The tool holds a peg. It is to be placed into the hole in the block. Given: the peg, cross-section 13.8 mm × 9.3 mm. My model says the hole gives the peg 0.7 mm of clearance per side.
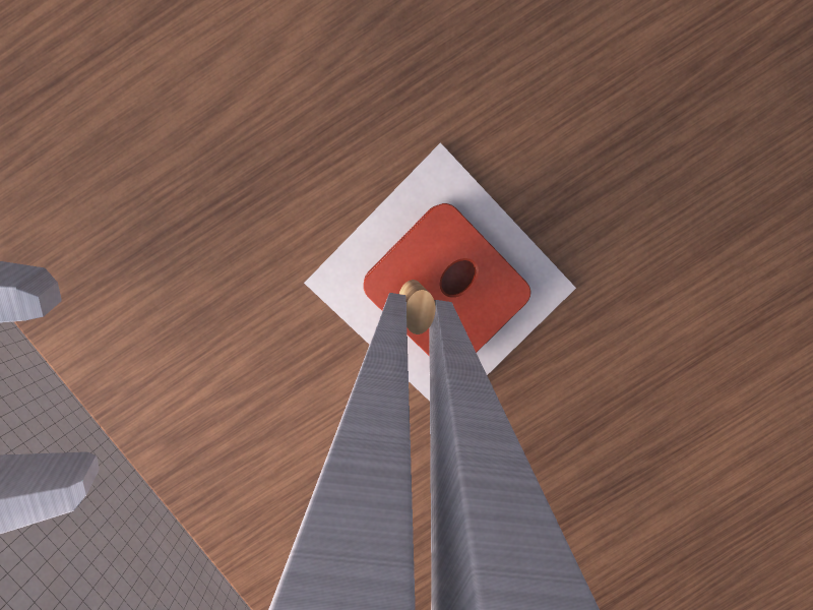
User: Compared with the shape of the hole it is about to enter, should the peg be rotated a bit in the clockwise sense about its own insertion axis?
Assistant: Yes
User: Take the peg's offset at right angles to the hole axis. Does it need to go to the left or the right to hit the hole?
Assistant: right
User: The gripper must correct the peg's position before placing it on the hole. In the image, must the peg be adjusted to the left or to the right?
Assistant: To the right
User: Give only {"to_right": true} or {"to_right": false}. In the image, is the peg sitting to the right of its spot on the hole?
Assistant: {"to_right": false}
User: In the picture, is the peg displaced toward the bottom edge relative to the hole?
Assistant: Yes
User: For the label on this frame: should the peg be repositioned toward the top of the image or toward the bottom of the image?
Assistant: Top
